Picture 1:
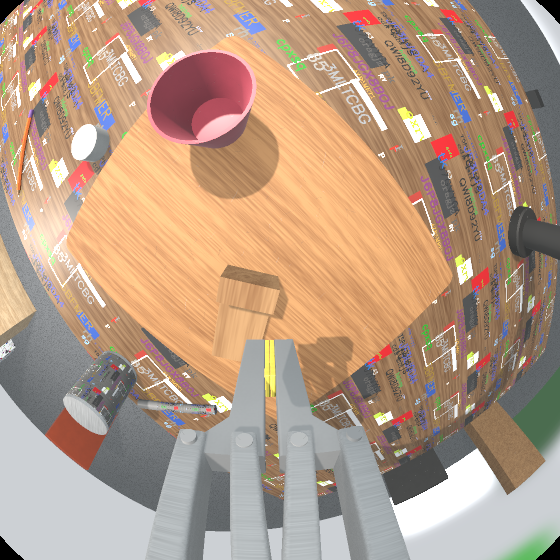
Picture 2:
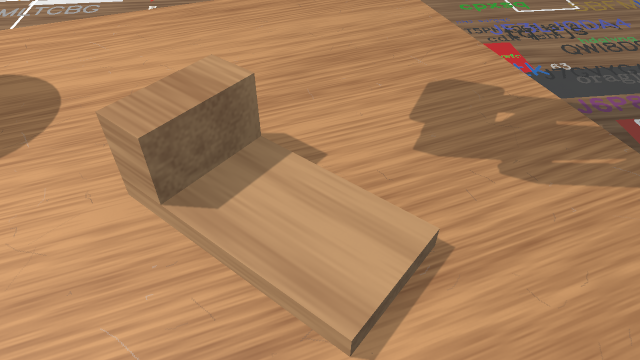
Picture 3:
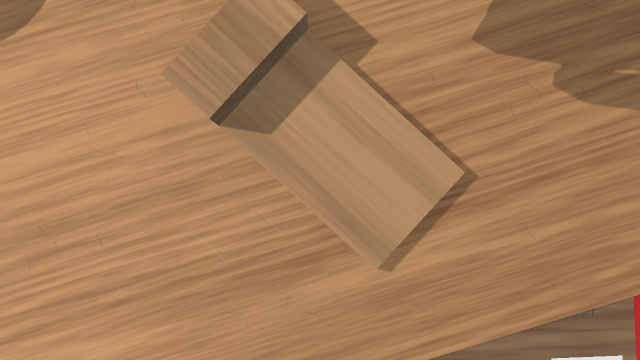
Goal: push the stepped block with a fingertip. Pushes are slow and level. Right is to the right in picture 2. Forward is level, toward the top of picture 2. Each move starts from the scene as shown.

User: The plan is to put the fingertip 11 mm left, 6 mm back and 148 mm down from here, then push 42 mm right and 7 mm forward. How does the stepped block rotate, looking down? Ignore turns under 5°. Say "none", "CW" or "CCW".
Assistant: CW

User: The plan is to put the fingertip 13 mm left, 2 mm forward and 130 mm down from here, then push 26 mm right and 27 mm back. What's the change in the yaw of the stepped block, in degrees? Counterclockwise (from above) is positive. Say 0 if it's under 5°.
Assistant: 0

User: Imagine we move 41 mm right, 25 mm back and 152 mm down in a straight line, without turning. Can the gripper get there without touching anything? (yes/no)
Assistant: no
